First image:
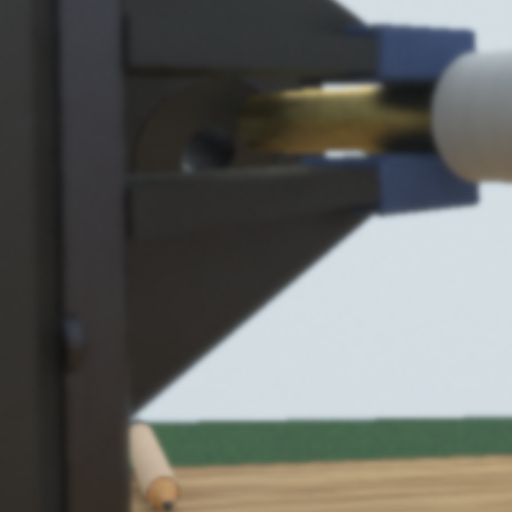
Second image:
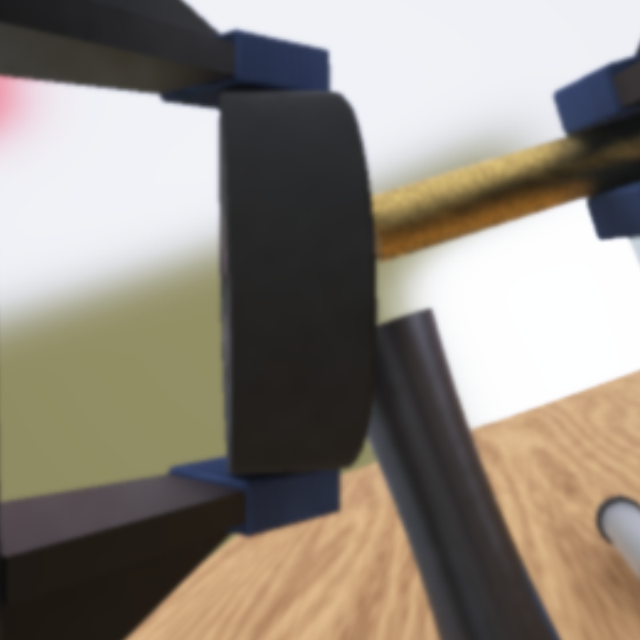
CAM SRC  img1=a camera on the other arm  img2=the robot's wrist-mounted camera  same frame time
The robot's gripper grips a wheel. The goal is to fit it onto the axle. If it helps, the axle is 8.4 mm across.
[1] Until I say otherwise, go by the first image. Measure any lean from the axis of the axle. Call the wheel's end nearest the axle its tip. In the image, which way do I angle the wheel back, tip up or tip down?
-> Tip up
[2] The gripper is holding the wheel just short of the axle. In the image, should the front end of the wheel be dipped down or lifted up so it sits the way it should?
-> up
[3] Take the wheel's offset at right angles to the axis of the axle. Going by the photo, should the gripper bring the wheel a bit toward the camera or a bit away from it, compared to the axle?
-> A bit away from the camera, 6 mm.
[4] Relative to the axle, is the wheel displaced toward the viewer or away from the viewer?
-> Toward the viewer
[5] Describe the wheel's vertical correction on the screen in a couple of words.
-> Move it up
